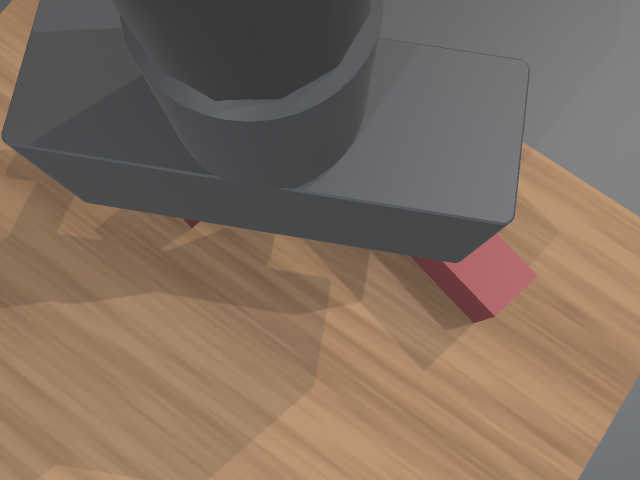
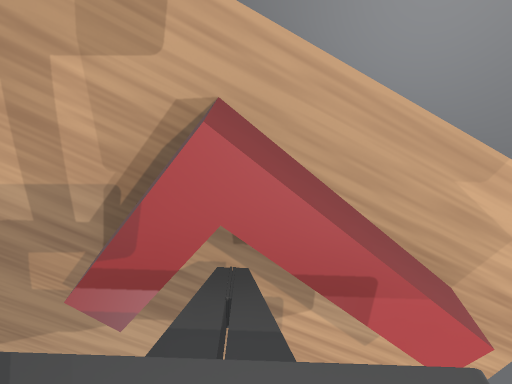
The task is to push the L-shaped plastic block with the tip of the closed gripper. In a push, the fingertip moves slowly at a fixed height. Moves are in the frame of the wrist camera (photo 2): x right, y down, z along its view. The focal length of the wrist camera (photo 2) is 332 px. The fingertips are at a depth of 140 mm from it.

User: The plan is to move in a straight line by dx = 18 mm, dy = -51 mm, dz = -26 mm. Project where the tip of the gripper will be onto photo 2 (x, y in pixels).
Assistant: (280, 153)

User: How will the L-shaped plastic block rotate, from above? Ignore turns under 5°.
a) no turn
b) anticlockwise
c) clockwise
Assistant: c

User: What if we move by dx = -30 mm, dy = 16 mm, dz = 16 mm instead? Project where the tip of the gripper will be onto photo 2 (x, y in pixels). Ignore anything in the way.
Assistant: (171, 305)

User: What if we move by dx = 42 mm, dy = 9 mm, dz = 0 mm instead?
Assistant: (332, 301)

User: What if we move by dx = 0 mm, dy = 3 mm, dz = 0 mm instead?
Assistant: (233, 288)

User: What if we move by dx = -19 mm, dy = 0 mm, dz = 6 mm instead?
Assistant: (191, 277)
